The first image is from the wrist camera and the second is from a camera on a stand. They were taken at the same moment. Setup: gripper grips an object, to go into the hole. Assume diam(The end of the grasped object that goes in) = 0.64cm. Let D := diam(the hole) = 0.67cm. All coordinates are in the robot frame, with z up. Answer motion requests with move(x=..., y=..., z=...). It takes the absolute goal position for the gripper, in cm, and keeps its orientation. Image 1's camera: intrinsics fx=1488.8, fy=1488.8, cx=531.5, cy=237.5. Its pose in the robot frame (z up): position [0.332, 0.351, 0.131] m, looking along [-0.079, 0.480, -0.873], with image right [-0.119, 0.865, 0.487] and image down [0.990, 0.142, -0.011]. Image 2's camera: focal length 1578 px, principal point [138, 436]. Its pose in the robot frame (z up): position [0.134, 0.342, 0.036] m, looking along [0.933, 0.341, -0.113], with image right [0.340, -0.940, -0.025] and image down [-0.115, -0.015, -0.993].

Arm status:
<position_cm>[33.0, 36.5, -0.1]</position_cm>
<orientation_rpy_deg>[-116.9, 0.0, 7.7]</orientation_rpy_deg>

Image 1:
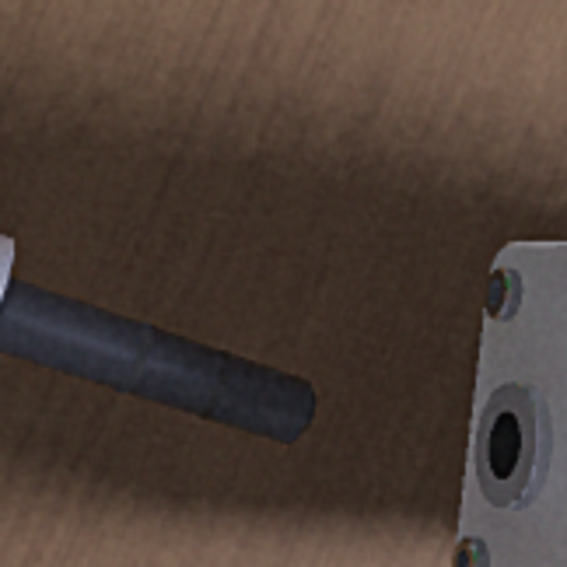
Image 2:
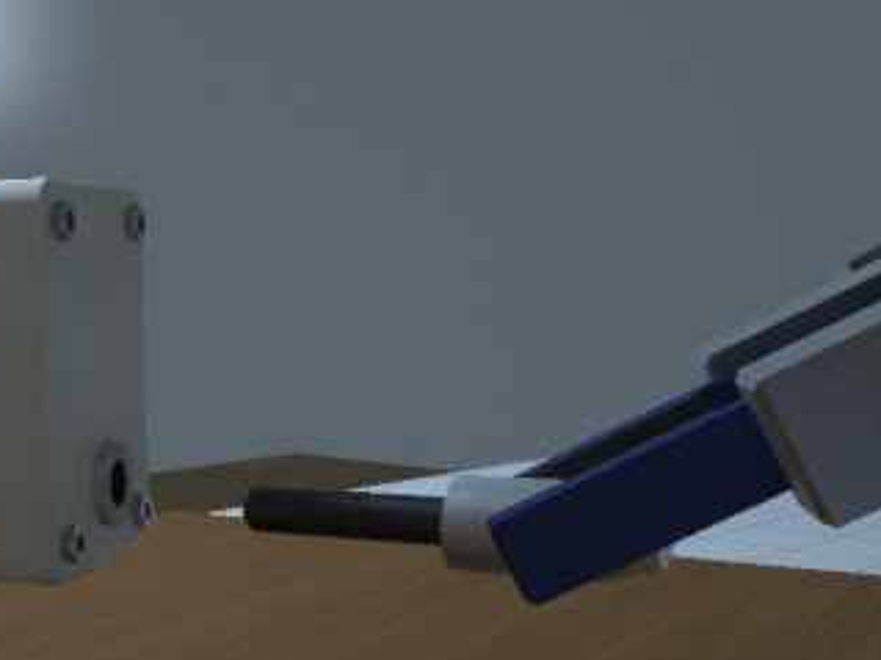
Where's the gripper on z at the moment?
-0.1
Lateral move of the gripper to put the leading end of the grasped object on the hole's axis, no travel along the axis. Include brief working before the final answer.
Now at [33.0, 36.5, -0.1]
Move by [0.1, 0.0, 0.3]
x: 33.0 + 0.1 = 33.1
y: 36.5 + 0.0 = 36.5
z: -0.1 + 0.3 = 0.2
So: move(x=33.1, y=36.5, z=0.2)
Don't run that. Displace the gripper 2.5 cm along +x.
move(x=35.5, y=36.5, z=-0.1)
